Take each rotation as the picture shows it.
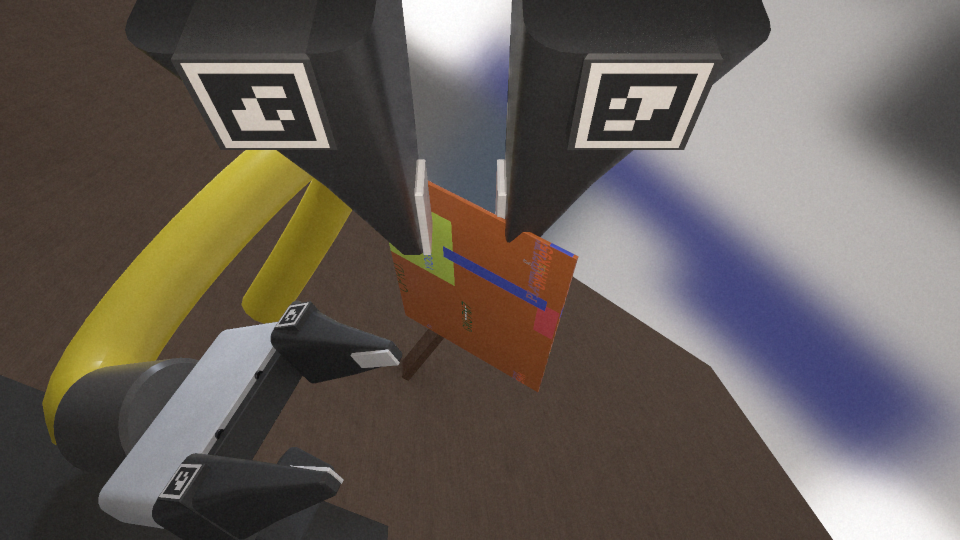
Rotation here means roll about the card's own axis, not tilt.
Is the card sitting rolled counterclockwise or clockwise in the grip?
clockwise
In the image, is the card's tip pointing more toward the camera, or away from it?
away
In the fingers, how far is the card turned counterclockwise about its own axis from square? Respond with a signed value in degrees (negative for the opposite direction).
-32
